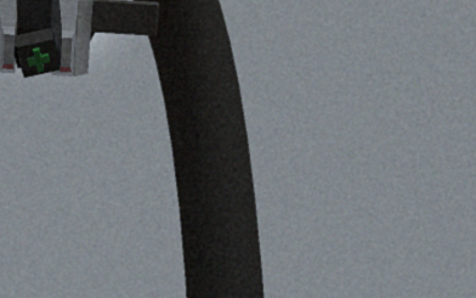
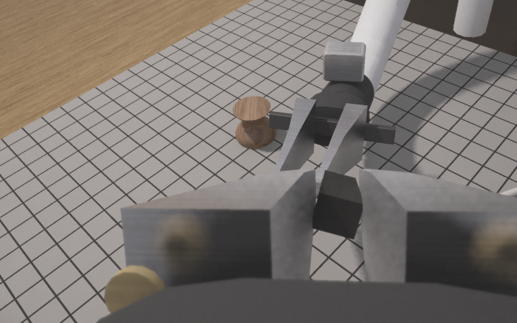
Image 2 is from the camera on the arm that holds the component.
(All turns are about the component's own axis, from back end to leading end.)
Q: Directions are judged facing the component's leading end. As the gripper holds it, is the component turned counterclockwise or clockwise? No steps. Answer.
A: counterclockwise
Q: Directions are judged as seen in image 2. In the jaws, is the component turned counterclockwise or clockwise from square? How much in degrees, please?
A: 15° clockwise
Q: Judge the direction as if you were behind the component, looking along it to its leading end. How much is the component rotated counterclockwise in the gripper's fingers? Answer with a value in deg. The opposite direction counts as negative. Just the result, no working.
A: -15
